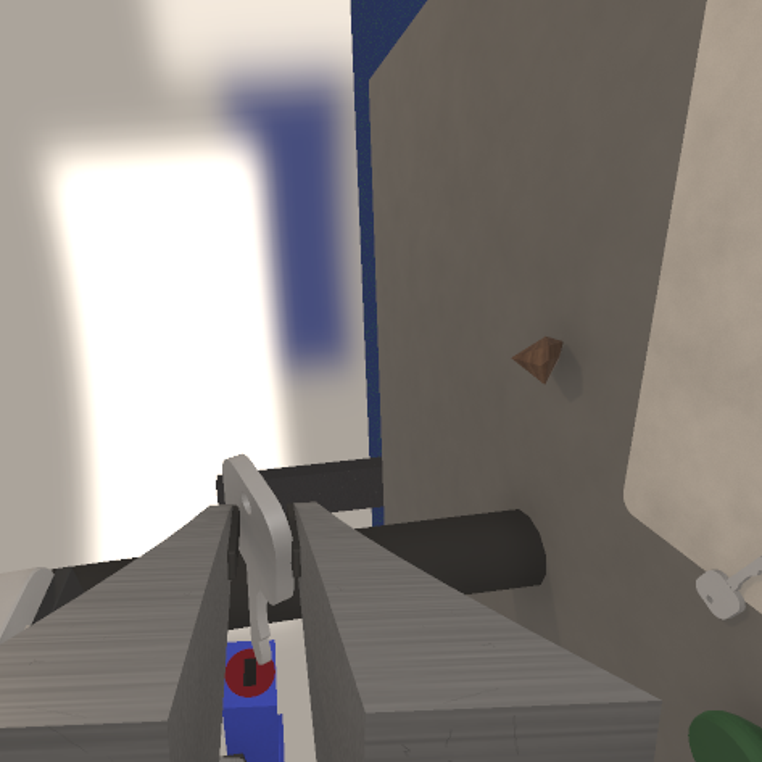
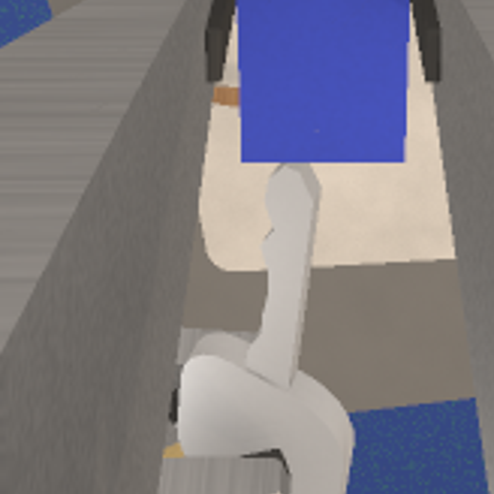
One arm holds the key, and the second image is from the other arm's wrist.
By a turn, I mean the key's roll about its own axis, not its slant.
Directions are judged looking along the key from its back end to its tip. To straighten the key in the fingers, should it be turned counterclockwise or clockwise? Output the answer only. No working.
clockwise
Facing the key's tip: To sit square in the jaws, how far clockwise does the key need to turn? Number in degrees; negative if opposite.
-25
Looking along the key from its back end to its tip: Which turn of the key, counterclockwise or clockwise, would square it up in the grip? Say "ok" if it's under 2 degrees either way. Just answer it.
clockwise
